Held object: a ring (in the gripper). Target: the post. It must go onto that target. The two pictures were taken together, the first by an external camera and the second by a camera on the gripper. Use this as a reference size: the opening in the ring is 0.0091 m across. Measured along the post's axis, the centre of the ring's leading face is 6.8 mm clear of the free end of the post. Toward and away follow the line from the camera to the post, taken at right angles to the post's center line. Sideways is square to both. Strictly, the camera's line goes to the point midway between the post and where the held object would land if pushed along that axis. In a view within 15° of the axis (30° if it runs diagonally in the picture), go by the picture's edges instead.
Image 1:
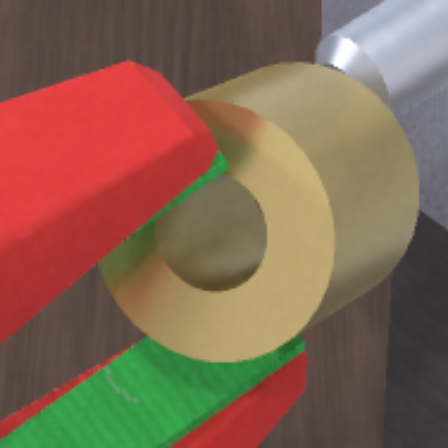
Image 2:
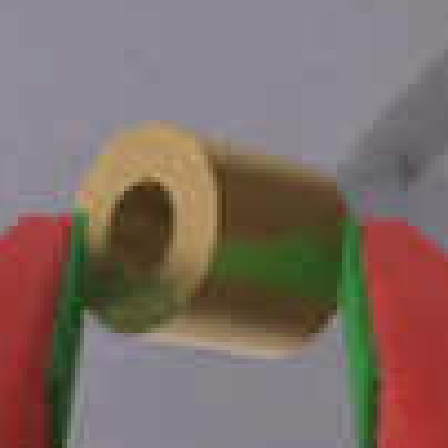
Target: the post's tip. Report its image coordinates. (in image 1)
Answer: (338, 92)
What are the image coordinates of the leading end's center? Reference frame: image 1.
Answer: (304, 184)
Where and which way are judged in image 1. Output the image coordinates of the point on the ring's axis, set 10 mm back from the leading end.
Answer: (256, 208)
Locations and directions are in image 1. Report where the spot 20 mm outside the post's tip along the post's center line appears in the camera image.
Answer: (154, 210)
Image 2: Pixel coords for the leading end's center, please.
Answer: (279, 258)
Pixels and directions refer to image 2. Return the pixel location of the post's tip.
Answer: (262, 266)
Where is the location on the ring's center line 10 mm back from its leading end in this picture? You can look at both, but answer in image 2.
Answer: (208, 242)
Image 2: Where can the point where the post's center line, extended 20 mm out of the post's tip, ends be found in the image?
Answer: (201, 320)
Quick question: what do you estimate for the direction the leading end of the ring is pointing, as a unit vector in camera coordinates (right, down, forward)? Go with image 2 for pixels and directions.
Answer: [0.70, 0.16, 0.69]
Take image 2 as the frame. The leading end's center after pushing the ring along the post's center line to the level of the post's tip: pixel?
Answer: (298, 242)
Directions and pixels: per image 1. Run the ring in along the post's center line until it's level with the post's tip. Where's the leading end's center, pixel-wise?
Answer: (364, 144)
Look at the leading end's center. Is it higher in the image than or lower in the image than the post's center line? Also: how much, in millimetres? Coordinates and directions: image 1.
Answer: lower, 5 mm
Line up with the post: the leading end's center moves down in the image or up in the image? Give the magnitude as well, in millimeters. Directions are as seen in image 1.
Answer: up, 5 mm
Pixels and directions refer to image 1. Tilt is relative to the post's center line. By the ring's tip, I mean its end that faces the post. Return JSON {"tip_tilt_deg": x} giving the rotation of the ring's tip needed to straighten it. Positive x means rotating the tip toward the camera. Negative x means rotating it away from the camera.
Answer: {"tip_tilt_deg": 35}
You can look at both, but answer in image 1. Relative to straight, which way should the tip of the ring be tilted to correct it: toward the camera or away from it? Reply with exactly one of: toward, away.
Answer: toward
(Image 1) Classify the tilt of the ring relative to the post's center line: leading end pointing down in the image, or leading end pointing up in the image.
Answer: down
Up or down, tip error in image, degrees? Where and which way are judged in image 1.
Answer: Down 3°
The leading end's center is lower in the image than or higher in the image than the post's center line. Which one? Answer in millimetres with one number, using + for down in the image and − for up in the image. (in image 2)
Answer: -3
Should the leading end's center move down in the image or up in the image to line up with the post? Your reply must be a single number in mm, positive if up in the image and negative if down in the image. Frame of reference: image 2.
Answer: -3
